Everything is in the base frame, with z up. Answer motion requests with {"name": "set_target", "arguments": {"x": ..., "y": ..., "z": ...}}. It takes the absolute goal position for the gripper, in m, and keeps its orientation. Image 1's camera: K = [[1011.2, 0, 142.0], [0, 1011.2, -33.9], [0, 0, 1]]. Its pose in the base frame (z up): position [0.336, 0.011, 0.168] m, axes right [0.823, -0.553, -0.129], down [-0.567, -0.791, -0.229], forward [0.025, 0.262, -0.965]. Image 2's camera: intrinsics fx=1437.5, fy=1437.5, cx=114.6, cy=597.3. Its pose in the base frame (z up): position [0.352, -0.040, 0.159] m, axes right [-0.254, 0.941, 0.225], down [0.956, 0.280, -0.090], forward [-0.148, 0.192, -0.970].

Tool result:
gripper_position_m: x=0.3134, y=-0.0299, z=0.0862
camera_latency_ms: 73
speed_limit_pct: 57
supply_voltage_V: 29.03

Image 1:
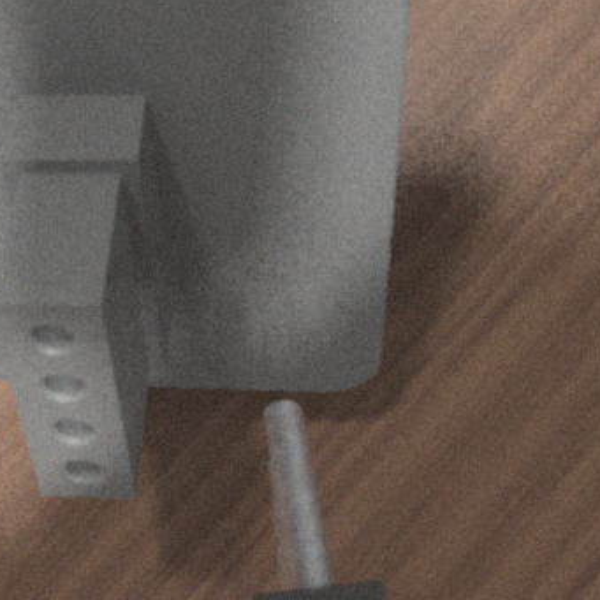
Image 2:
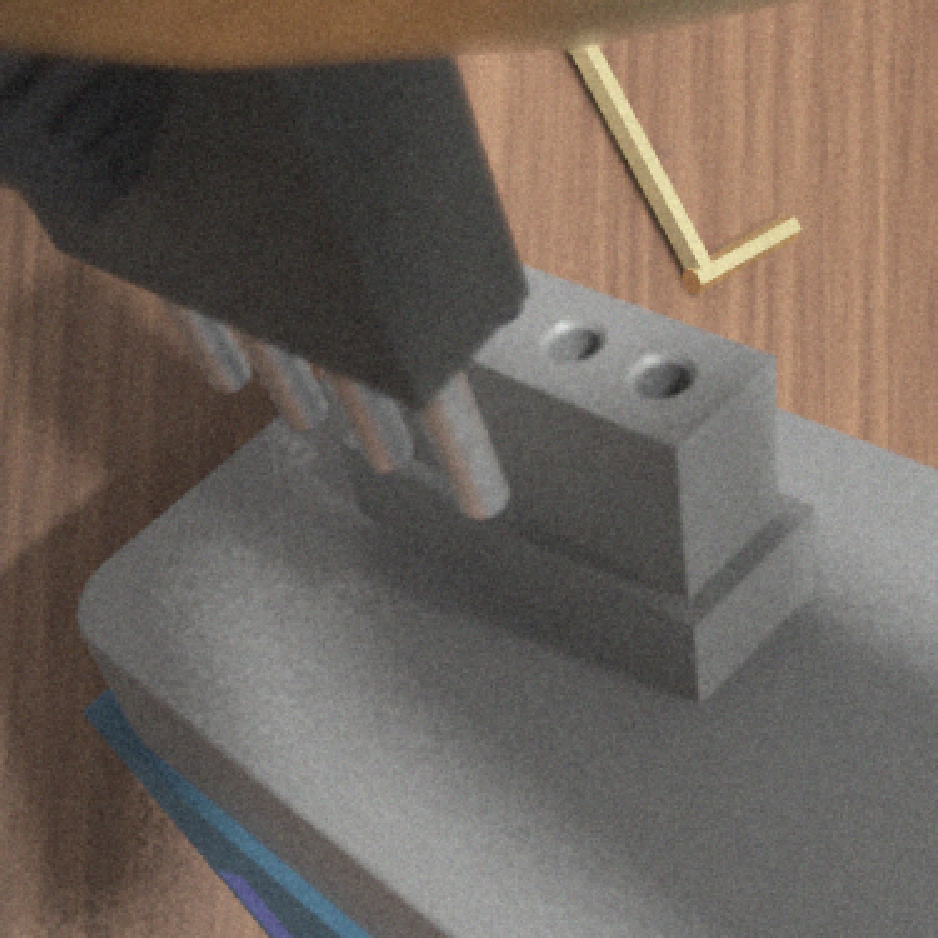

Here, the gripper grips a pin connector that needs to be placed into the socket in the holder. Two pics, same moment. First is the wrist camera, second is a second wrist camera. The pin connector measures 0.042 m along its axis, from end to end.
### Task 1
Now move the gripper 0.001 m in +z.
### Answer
{"name": "set_target", "arguments": {"x": 0.3134, "y": -0.0299, "z": 0.0872}}
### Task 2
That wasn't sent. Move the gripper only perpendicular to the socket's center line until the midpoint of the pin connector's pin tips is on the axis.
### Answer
{"name": "set_target", "arguments": {"x": 0.2935, "y": -0.0198, "z": 0.0830}}
